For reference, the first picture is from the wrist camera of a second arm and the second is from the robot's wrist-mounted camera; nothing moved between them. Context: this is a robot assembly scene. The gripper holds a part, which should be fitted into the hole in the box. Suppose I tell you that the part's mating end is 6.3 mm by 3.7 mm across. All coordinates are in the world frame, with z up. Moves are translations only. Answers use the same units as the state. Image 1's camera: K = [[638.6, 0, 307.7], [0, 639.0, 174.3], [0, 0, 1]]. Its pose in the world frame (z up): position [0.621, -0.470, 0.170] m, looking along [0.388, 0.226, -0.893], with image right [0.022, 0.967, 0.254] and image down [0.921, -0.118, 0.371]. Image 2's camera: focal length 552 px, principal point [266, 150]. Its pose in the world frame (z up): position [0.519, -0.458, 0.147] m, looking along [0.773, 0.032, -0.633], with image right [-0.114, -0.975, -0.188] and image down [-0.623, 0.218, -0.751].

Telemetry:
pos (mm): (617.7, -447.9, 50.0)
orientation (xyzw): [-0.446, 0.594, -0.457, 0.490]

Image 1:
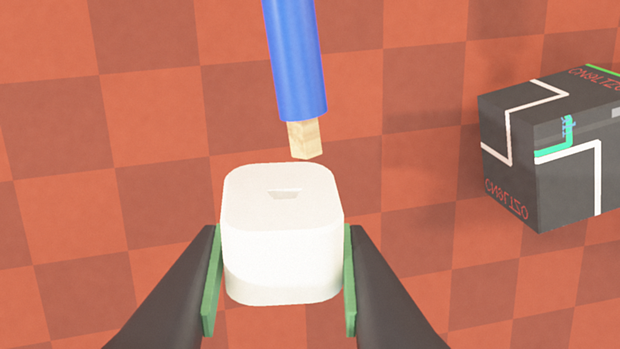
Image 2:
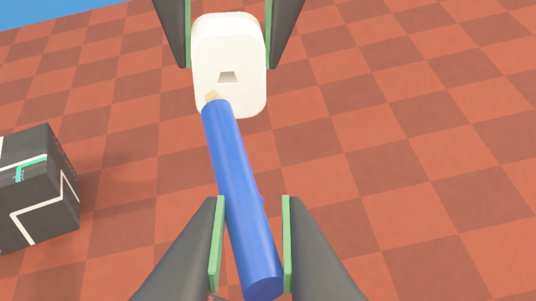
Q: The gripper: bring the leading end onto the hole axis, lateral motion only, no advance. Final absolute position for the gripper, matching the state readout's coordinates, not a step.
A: (617.7, -453.6, 50.7)

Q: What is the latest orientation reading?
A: [-0.446, 0.594, -0.457, 0.490]
